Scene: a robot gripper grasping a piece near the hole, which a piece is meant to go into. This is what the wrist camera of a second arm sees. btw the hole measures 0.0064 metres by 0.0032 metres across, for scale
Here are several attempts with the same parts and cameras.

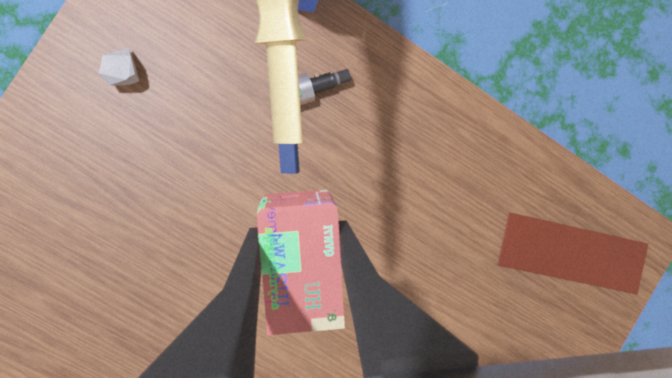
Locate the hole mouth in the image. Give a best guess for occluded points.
(289, 196)

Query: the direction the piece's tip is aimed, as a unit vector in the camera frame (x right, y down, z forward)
[0.05, 0.98, 0.19]

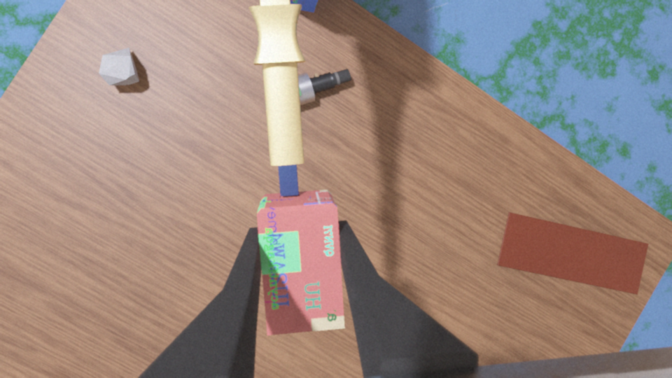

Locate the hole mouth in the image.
(289, 196)

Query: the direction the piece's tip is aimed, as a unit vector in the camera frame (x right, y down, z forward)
[0.06, 0.99, 0.16]
